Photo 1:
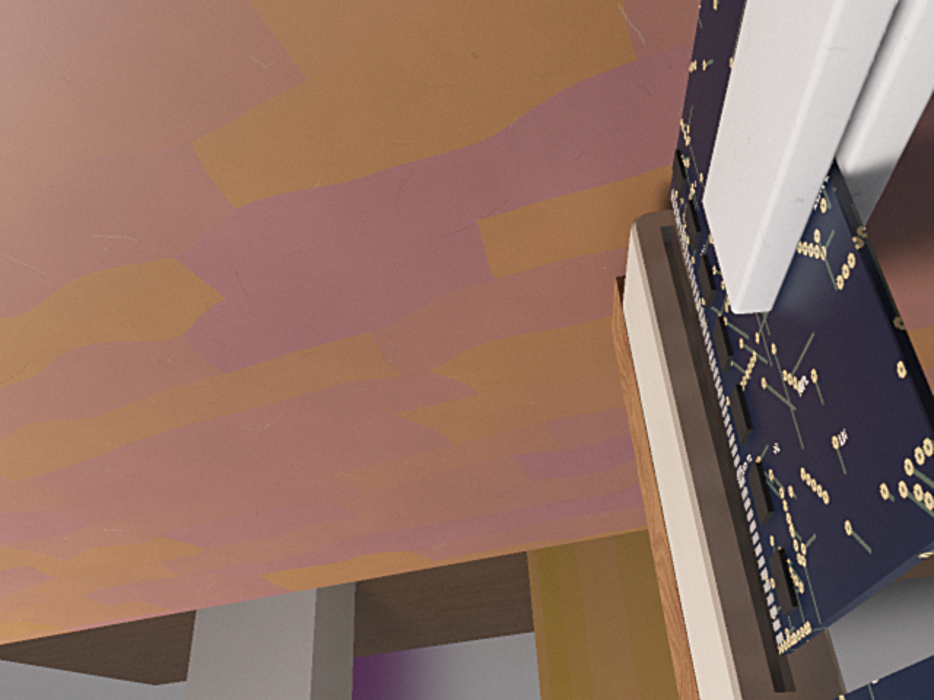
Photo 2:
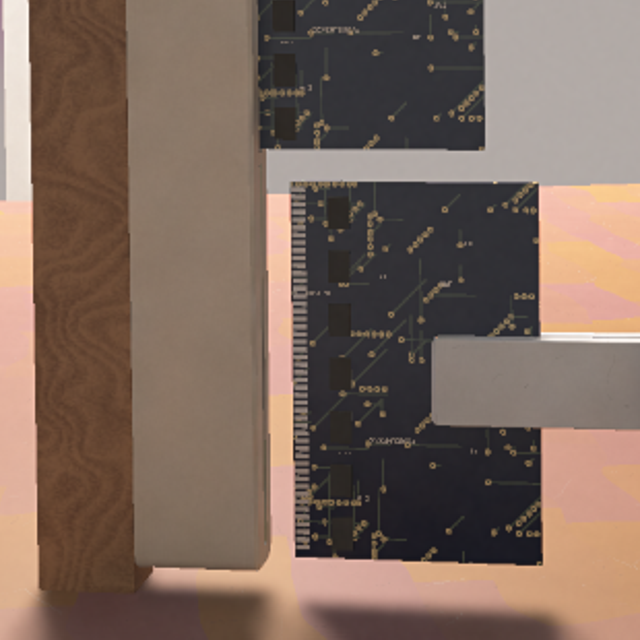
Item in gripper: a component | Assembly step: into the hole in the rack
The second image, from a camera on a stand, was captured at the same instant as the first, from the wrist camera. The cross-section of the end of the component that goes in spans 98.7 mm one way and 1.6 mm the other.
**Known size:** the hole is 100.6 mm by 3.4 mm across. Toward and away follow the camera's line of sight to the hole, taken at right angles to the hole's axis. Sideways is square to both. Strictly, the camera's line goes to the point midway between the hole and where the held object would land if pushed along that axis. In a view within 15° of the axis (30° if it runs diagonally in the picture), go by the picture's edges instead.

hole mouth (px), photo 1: (715, 416)
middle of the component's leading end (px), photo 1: (718, 381)
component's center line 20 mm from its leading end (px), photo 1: (738, 324)
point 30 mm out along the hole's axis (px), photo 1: (745, 335)
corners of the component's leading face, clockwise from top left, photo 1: (671, 201), (678, 200), (786, 636), (775, 637)
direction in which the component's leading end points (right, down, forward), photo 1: [0.11, 0.52, 0.85]
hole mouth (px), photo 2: (263, 354)
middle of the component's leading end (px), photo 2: (292, 369)
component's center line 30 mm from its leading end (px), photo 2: (406, 371)
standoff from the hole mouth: 7.9 mm
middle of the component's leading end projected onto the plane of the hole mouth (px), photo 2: (263, 368)
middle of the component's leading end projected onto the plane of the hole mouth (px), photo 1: (712, 400)

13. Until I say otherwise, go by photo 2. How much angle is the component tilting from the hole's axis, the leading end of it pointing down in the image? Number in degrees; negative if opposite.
0

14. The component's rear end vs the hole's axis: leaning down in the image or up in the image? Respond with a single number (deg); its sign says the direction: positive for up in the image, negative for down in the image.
0

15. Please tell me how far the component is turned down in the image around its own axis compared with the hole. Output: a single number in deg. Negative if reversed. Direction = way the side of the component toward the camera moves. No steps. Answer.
-1

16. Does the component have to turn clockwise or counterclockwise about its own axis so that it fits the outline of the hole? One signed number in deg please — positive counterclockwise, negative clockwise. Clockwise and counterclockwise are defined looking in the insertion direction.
1

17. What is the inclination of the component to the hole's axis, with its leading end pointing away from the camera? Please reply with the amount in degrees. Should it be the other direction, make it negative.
0

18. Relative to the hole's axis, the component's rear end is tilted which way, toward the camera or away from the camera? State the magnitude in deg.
0 degrees

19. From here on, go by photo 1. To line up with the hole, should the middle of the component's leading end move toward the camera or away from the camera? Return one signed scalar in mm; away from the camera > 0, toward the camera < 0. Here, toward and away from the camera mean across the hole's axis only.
-3.3

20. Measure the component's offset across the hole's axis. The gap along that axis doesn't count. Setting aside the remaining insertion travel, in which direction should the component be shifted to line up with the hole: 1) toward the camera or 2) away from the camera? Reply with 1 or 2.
1
